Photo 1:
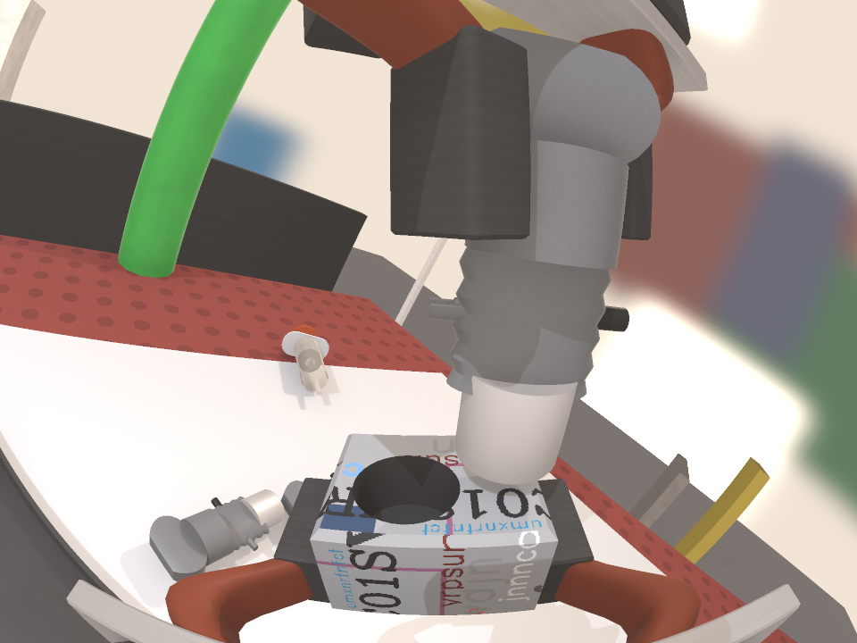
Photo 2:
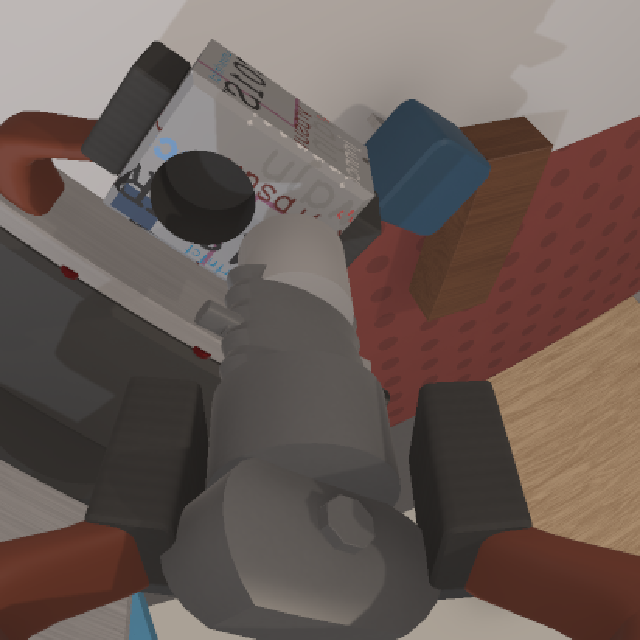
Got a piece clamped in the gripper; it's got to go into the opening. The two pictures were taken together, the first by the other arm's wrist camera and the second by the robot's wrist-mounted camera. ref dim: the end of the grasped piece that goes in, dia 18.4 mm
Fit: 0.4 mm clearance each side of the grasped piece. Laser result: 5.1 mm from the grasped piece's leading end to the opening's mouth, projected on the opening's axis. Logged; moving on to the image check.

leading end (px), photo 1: [505, 453]
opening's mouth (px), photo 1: [406, 486]
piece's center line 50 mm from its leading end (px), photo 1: [551, 153]
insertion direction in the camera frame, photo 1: [0.00, 0.96, 0.27]
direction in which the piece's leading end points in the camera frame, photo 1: [-0.08, 0.95, 0.29]
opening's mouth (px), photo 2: [202, 199]
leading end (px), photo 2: [291, 255]
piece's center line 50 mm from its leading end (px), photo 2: [303, 503]
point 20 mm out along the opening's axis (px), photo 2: [181, 261]
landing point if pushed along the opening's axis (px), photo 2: [292, 239]
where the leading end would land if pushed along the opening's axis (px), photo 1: [502, 475]

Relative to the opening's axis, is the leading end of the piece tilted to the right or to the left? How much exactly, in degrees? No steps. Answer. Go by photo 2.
left, 4 degrees

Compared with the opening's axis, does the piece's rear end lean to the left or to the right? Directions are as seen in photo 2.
right

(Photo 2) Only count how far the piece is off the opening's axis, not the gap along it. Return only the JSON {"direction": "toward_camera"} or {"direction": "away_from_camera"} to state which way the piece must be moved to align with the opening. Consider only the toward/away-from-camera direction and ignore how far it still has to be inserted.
{"direction": "toward_camera"}

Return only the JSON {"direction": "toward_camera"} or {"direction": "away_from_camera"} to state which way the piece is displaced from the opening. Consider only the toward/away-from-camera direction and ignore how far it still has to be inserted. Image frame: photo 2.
{"direction": "away_from_camera"}

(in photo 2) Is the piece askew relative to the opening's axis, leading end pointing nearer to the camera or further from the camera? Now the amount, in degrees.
nearer, 3 degrees

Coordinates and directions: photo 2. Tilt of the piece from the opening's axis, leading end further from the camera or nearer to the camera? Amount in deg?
nearer, 3 degrees

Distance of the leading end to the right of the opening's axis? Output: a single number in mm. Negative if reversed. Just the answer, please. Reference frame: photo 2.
17.1

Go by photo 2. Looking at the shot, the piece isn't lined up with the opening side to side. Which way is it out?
Right
